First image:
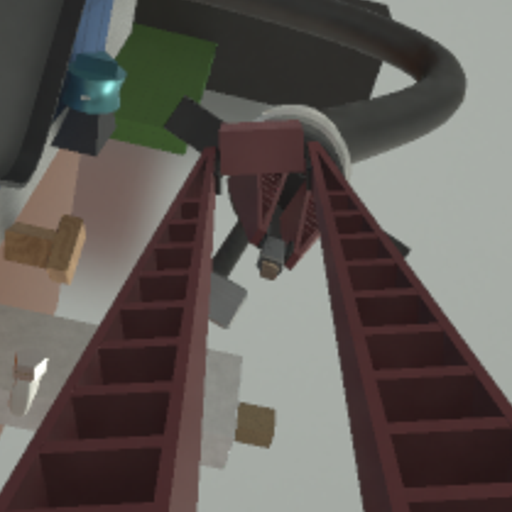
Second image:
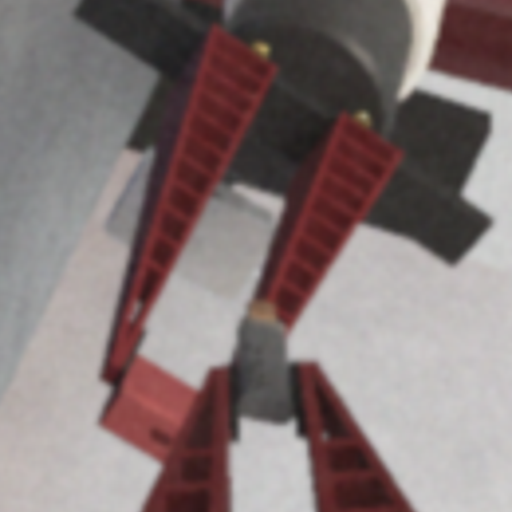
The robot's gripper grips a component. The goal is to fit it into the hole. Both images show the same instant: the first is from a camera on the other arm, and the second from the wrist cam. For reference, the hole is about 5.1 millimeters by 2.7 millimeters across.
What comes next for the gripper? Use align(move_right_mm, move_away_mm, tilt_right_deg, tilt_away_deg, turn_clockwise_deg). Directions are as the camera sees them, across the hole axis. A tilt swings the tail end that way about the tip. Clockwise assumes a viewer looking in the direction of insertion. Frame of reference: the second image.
align(-11.8, 37.7, -5, 2, 20)
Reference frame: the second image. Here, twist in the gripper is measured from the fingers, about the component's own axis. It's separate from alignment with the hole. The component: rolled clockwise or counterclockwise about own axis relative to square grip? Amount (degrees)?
Can't tell exactly from this view: probably between 32° clockwise and 2° clockwise. I'd look again from closer, or from another side.
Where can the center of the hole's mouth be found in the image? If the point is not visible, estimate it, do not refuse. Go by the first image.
[269, 141]
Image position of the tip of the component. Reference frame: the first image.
[267, 275]
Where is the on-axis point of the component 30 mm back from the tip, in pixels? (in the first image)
[273, 249]
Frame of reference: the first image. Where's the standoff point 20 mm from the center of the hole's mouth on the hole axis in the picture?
[267, 130]
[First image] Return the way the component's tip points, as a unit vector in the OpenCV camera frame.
[-0.05, 0.04, -1.00]
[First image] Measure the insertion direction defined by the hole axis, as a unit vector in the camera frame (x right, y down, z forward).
[0.02, 0.09, -1.00]
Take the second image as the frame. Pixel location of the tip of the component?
[259, 307]
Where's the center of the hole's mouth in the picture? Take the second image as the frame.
[159, 437]
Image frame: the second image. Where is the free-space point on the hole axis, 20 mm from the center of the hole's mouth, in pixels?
[142, 493]
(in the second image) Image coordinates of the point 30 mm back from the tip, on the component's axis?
[264, 385]
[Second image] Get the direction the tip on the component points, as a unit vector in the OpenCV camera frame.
[-0.04, -0.34, 0.94]
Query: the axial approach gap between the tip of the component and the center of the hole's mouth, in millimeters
16.4 mm
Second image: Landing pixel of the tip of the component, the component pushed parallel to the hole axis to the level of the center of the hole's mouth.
[265, 272]
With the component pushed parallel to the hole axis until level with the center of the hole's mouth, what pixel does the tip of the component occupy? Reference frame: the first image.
[268, 296]
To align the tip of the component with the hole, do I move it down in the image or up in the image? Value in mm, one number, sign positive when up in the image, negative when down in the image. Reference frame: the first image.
39.5
